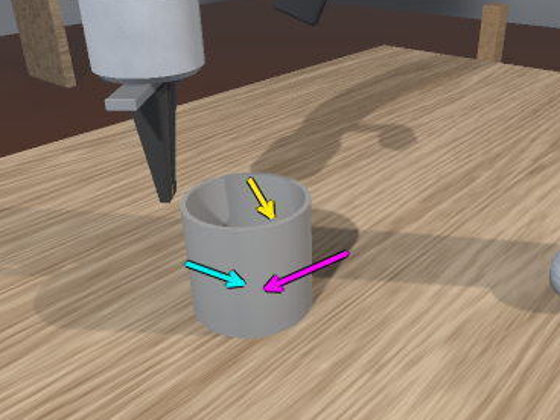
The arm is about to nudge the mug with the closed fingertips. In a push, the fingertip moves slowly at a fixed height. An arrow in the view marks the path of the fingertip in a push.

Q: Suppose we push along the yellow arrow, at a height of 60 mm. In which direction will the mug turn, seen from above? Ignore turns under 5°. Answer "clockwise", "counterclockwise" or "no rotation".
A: clockwise

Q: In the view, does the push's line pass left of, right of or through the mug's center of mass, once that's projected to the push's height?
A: Right of it

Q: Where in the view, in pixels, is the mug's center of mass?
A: [246, 256]

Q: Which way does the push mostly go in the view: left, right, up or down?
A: down

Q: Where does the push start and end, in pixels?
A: From [250, 180] to [271, 216]
